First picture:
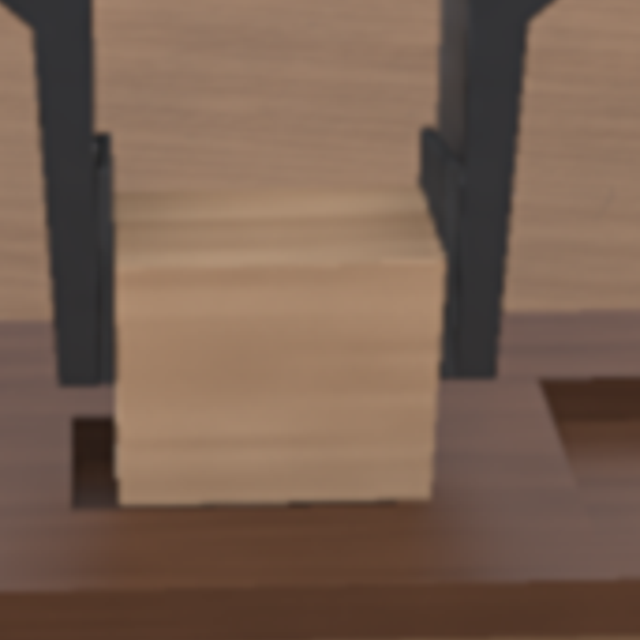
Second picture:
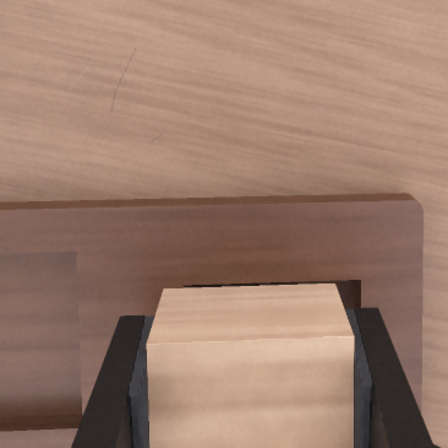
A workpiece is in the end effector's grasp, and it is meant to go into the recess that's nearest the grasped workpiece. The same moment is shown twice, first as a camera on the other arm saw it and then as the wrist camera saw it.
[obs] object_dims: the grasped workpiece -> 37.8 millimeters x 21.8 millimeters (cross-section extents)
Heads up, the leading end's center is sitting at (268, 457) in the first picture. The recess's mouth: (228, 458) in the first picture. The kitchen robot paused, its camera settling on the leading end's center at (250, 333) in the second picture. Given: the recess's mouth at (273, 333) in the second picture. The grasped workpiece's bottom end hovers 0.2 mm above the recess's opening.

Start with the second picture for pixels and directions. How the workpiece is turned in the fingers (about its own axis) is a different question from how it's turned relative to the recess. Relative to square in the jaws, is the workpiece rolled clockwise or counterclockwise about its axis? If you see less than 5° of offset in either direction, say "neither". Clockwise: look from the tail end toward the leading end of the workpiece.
neither
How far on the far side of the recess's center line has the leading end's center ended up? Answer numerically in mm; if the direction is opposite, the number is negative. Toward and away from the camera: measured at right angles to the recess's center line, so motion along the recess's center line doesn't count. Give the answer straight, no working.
-1
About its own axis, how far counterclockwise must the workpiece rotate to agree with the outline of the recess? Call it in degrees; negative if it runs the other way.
0
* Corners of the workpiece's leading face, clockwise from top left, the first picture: (116, 418), (407, 412), (430, 499), (119, 505)
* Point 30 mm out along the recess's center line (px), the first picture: (231, 239)
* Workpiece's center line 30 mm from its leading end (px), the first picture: (273, 238)
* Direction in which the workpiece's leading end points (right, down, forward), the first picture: [0.01, 0.86, 0.51]
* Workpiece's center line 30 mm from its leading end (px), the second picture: (252, 393)
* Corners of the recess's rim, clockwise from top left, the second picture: (182, 285), (361, 279), (361, 380), (185, 388)
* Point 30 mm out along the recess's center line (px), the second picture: (278, 394)
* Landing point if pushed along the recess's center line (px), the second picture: (250, 333)
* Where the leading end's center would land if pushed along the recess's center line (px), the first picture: (268, 459)
